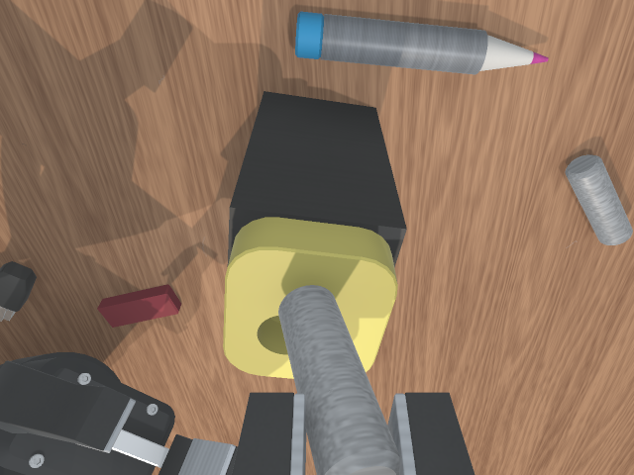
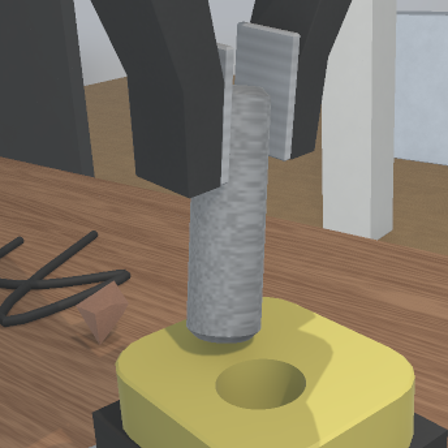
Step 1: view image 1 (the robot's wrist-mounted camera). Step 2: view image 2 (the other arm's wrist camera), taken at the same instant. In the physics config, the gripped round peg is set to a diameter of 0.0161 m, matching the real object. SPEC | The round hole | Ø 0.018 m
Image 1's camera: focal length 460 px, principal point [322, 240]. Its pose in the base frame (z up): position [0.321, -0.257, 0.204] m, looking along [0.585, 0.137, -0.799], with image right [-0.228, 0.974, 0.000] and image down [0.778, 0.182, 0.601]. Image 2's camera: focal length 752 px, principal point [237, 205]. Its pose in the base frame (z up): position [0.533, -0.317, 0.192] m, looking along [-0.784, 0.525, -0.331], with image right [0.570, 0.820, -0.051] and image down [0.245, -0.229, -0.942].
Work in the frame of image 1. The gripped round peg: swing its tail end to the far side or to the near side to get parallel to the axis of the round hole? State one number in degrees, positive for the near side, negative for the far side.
-6
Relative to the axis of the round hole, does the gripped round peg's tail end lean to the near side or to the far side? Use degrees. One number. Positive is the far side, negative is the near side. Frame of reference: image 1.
-6
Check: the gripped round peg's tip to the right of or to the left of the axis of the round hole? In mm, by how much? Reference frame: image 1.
5.1 mm right
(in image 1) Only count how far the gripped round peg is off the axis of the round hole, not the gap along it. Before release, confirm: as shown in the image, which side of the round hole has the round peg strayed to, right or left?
Right
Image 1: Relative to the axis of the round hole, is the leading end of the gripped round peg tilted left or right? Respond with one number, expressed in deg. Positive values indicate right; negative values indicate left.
-13
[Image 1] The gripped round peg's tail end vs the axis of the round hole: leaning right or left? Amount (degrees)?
13 deg right
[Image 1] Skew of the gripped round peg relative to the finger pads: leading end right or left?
Left
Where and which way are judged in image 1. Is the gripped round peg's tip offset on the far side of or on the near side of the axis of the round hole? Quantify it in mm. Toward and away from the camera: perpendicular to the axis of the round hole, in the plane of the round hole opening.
16.2 mm to the near side
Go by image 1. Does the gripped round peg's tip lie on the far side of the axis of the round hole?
No
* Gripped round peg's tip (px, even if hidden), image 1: [306, 304]
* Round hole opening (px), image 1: [286, 335]
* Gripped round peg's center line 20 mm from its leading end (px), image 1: [322, 356]
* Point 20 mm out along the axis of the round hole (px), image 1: [282, 392]
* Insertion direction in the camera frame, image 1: [0.00, -0.60, 0.80]
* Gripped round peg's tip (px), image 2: [223, 335]
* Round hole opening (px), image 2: [260, 382]
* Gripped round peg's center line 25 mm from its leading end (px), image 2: [227, 220]
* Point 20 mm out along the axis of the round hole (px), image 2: [256, 291]
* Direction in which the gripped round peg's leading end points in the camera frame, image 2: [-0.04, 0.99, 0.10]
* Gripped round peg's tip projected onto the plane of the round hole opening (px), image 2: [224, 345]
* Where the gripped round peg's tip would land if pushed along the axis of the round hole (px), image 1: [306, 298]
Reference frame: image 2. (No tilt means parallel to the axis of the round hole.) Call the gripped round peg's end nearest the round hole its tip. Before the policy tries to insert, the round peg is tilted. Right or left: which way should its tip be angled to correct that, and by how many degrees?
Right, 5 degrees
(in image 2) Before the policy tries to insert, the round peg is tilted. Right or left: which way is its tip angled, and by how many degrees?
Left, 5 degrees
